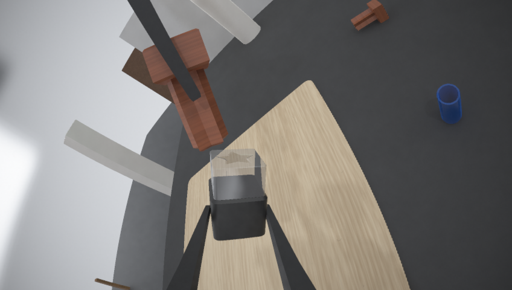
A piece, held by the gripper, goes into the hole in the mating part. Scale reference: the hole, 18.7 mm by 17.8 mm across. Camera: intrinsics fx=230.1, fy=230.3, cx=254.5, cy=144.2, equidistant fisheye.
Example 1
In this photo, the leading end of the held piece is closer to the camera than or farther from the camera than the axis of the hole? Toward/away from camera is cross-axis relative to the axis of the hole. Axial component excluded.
Closer

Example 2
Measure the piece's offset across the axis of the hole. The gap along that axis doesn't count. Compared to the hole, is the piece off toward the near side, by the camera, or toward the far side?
Toward the near side, 9.2 mm.

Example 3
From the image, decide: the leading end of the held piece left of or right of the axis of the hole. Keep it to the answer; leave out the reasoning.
Left

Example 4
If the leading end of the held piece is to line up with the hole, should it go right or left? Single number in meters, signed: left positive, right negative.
-0.0119

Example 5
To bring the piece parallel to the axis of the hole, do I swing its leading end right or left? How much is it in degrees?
Left, 21°

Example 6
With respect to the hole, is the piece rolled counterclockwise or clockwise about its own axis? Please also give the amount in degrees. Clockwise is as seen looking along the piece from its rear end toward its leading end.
0°
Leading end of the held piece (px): (211, 144)
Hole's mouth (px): (236, 157)
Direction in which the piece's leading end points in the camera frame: [0.33, 0.90, 0.30]
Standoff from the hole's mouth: 0.0101 m
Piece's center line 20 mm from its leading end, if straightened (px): (211, 101)
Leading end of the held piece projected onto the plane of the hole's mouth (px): (212, 164)
